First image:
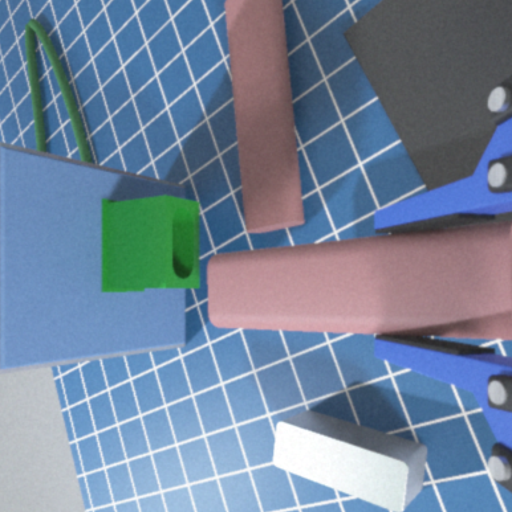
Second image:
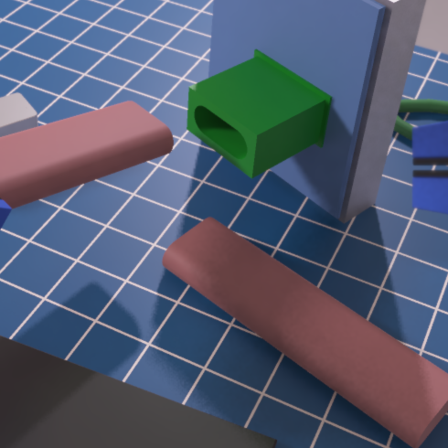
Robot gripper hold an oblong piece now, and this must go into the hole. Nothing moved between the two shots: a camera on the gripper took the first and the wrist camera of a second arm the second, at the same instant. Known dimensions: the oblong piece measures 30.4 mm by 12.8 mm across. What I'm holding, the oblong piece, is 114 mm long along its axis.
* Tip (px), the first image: (220, 290)
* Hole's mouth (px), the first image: (183, 243)
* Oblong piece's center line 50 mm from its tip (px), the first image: (316, 287)
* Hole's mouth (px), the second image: (220, 132)
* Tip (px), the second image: (147, 127)
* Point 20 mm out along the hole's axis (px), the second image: (180, 152)
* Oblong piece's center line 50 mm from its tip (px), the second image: (39, 161)
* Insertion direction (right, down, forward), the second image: [0.74, -0.39, 0.54]
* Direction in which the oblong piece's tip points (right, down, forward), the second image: [0.70, -0.27, 0.67]
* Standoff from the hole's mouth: 20 mm
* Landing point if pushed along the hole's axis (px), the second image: (186, 109)
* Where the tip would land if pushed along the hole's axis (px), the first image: (184, 290)
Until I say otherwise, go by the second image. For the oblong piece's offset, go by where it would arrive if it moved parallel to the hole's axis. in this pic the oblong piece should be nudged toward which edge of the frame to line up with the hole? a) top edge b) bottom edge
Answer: b
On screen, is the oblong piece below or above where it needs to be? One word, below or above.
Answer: above
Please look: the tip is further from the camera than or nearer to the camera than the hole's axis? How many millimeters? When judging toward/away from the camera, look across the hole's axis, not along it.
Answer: Further, 15 mm
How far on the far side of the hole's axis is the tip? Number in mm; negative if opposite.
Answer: 15
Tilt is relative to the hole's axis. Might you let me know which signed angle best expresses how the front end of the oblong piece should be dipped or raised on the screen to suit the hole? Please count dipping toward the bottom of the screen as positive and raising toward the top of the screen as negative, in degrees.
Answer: -5.6°
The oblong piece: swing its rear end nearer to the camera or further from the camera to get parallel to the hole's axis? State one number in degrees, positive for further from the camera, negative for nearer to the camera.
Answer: 8.6
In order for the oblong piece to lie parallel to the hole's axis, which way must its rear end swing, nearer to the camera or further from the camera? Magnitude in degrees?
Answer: Further, 8.6°
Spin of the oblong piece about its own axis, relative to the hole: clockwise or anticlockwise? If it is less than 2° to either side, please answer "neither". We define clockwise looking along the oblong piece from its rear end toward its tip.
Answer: neither
